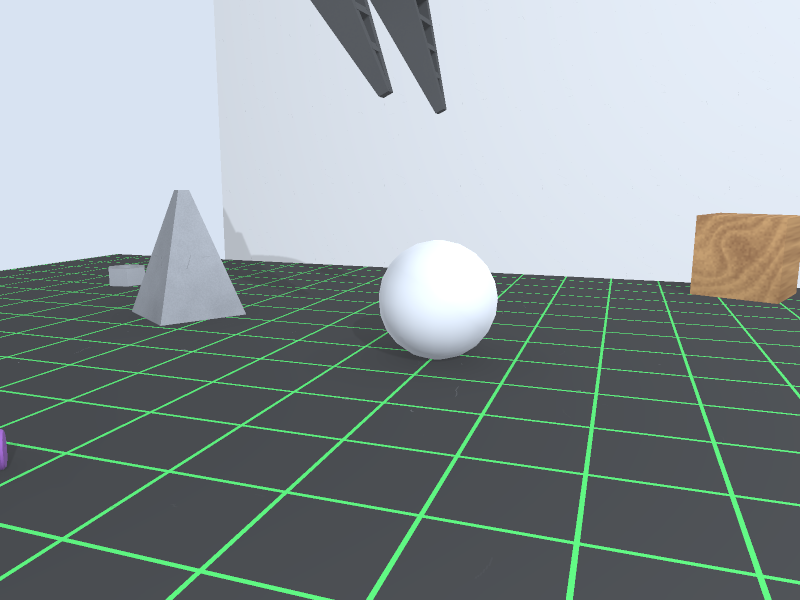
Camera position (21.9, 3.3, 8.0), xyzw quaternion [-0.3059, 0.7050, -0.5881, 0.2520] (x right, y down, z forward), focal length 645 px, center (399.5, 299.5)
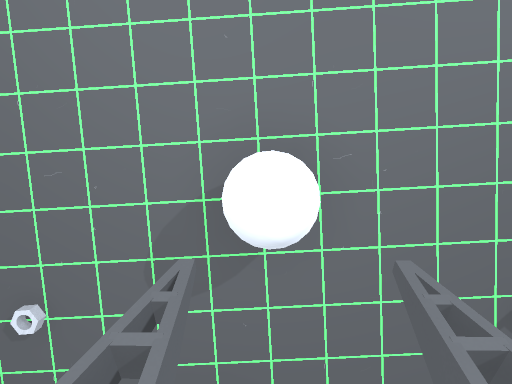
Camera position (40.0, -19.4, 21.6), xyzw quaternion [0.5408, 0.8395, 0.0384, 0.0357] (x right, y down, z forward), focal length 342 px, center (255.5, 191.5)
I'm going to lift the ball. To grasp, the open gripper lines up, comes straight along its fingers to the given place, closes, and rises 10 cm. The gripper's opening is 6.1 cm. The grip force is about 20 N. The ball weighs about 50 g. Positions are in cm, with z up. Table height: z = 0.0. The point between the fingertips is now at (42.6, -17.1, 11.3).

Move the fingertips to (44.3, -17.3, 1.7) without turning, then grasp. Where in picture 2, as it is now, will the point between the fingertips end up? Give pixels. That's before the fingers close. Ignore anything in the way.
(265, 238)

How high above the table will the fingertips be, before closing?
1.7 cm

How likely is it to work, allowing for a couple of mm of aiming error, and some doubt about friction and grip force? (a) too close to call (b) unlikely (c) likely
b

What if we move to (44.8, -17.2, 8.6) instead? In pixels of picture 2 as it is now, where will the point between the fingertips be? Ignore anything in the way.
(262, 293)

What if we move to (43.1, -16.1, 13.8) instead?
(333, 335)
